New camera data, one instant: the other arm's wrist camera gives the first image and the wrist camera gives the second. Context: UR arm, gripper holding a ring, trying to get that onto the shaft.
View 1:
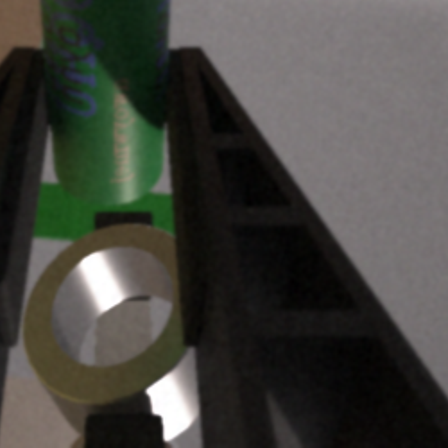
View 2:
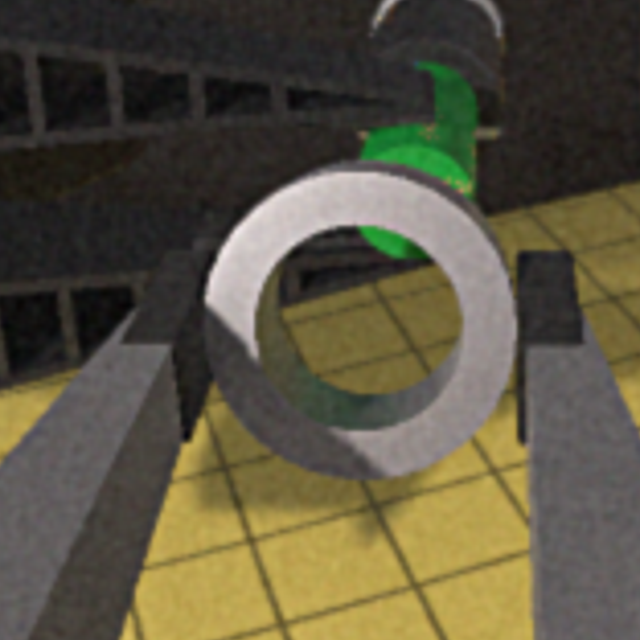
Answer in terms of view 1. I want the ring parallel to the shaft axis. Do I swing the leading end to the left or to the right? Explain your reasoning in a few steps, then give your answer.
Leading end at [111, 301]
10 mm back along its center line: [128, 335]
If it were straight, that would be at [112, 337]
The difference has a component of 16.1 px to the right
At about 5.83 px/mm, that's 16.1 / 5.83 = 2.8 mm
Its tail end leans asin(2.8 / 10) = 16° that way, so its leading end points to the left
Answer: Right
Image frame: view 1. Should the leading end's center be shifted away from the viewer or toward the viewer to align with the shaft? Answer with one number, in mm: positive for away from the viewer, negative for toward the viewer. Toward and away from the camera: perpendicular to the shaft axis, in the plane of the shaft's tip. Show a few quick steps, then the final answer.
View 1: leading end at [111, 301], shaft at [108, 162]
View 2: leading end at [370, 302], shaft at [412, 203]
Let g be the gap along the axis, d the offset away from view 1's camera, and s the offset to the right in view 1
s ≈ 0.0 mm
In view 1 it looks 22.2 mm out along the axis: 0.71 g - 0.7 d = 22.2
In view 2 it looks -3.0 mm across the axis (right is positive): 0.99 d - 0.13 s = -3.0
Solving: g = 28.3 mm, d = -3.0 mm
Answer: 3.0
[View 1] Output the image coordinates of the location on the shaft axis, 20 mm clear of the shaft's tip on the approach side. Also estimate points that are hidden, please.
[110, 252]
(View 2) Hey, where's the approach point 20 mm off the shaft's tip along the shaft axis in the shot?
[403, 270]
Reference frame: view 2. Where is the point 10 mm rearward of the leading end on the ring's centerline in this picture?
[362, 320]
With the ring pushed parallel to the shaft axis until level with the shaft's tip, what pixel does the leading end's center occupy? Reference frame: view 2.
[389, 202]
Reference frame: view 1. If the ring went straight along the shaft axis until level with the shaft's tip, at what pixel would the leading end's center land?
[109, 177]
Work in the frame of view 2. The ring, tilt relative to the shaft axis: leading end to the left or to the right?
Right
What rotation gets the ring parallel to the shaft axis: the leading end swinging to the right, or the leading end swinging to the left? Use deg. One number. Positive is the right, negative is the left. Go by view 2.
-3
